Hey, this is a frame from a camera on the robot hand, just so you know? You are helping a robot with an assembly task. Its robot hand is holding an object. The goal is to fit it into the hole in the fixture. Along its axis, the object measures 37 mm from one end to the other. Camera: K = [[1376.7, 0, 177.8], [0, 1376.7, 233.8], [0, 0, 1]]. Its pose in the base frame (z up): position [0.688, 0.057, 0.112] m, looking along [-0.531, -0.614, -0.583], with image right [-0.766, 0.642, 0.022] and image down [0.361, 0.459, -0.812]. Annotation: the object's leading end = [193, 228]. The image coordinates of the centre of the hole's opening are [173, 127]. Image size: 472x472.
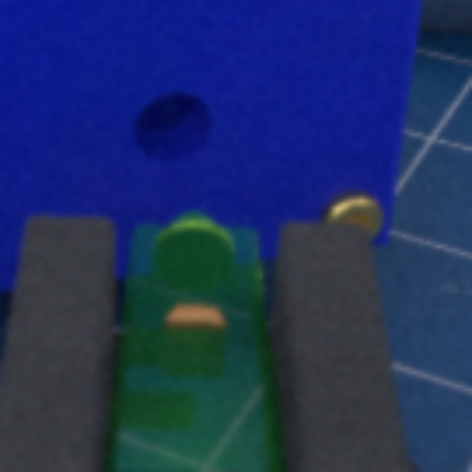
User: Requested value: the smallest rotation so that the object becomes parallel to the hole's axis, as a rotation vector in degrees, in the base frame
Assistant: [0, 0, 13]

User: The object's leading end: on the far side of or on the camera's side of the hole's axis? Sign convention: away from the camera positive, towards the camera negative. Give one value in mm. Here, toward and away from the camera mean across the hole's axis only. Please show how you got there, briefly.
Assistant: Leading end at [193, 228], hole at [173, 127]
Gap along the axis ≈ 9.2 mm
Pushed straight in, it lands at [171, 175]
Its miss has a component of 43.5 px away from the camera
Scale that way ≈ 8.4 px/mm
Offset = 43.5 / 8.4 = 5.2 mm
Answer: 5.2

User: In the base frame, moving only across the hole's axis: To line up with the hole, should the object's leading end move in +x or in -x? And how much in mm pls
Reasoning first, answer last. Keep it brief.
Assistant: Move right ≈ 2.0 mm, along [-0.84, 0.42, 0.35]
Move away from the camera ≈ -5.2 mm, along [-0.31, 0.16, -0.94]
x: 2.0 × -0.84 + -5.2 × -0.31 = -0.1 mm
Answer: -x, 0.1 mm

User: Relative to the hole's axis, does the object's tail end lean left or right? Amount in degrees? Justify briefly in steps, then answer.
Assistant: Leading end at [193, 228]
30 mm back along its center line: [193, 459]
If it were straight, that would be at [284, 451]
The difference has a component of 86.9 px left
At about 13.07 px/mm, that's 86.9 / 13.07 = 6.6 mm
Its tail end leans asin(6.6 / 30) = 13° that way, so its leading end points right
Answer: Left, 13 deg

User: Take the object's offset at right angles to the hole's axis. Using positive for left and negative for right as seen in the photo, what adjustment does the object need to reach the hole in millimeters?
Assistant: -2.0 mm

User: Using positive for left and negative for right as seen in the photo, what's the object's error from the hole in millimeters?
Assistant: +2.0 mm

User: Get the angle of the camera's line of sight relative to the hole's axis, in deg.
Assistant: 34 deg

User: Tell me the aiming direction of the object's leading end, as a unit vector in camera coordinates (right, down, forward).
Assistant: [0.01, -0.59, 0.81]

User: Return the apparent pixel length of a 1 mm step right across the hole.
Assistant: 10.3
